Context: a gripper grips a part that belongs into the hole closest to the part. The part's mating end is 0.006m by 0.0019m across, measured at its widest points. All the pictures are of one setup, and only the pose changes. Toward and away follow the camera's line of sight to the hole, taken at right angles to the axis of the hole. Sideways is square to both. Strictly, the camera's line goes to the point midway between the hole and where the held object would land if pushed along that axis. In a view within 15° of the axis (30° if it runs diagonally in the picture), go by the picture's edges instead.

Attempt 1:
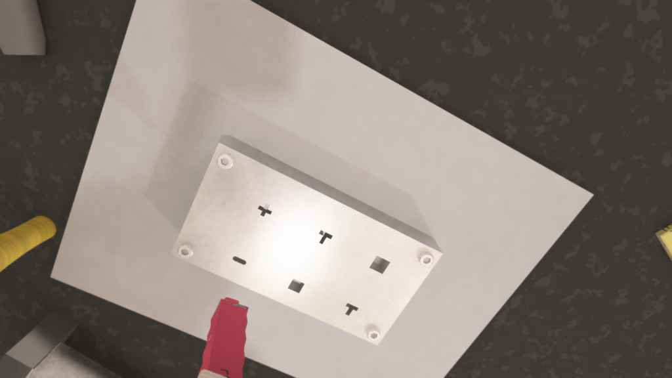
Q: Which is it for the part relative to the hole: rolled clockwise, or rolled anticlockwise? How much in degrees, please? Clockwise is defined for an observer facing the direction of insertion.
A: 0.0 degrees

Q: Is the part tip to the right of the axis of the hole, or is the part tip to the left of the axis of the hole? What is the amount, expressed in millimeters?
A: Right, 4 mm

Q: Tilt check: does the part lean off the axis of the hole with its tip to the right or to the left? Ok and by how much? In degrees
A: Left, 9.0 degrees

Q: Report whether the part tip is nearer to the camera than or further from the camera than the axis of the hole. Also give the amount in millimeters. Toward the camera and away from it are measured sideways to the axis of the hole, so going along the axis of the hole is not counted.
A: Further, 1 mm

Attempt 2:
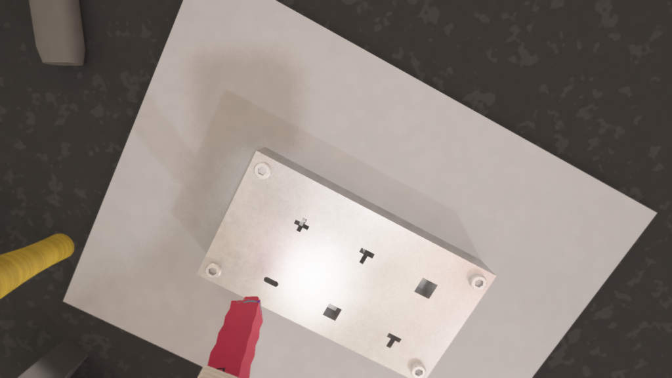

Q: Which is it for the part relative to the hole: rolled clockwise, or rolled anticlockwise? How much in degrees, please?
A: Anticlockwise, 30.1 degrees

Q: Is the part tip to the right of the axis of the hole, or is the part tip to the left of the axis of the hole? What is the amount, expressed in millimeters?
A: Left, 4 mm

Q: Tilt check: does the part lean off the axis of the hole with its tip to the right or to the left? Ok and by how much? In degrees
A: Left, 5.0 degrees

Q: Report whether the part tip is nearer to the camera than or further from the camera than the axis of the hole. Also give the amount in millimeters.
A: Further, 5 mm

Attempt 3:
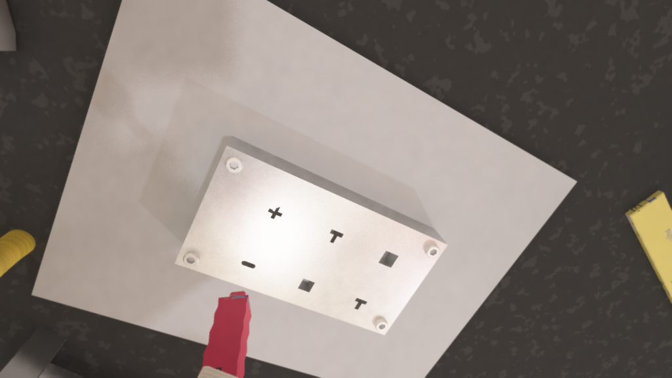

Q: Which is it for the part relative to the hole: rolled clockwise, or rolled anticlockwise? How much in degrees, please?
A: Anticlockwise, 29.9 degrees

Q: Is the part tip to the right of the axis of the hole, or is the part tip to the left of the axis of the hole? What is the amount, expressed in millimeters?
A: Left, 2 mm

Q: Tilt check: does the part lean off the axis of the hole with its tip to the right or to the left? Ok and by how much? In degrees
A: 0.0 degrees

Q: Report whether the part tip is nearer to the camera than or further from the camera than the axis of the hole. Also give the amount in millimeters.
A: Nearer, 1 mm

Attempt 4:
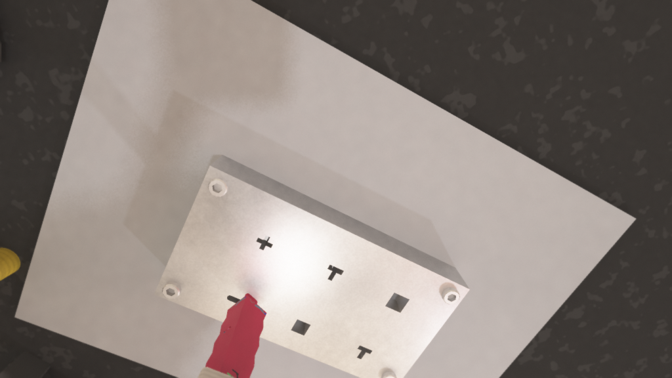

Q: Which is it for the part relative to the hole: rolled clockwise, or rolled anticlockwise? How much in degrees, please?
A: Clockwise, 21.2 degrees

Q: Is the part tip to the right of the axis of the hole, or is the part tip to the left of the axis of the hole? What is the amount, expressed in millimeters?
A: Right, 6 mm

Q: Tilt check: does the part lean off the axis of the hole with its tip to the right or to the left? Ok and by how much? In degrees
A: 0.0 degrees

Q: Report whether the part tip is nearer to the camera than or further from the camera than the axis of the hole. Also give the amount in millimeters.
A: Nearer, 3 mm
